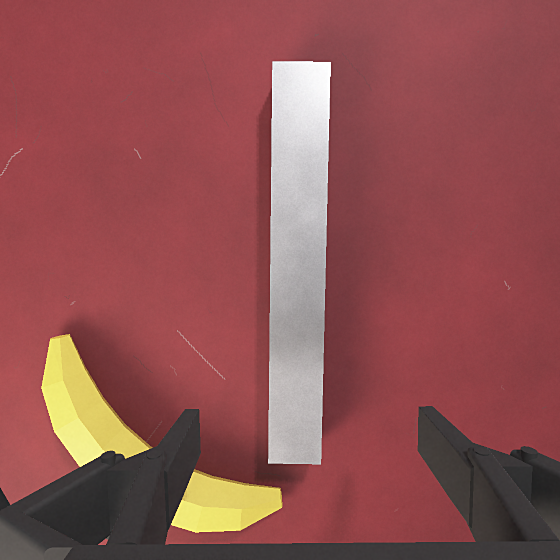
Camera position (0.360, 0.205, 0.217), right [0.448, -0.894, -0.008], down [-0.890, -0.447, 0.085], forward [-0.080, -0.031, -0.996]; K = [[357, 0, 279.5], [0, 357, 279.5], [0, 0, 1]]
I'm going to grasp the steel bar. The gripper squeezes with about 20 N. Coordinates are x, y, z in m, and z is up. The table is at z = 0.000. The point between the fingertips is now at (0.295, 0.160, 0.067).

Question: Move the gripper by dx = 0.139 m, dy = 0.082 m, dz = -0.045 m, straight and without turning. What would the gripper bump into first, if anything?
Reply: Nothing

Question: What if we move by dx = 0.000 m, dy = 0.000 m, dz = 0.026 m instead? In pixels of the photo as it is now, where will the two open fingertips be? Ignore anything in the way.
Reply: (183, 466) and (444, 464)

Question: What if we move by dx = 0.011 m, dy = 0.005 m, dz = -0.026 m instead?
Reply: (212, 382) and (400, 379)

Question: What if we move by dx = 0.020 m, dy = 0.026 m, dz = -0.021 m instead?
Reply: (179, 352) and (374, 349)

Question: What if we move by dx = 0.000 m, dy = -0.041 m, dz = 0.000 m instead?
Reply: (284, 472) and (501, 470)
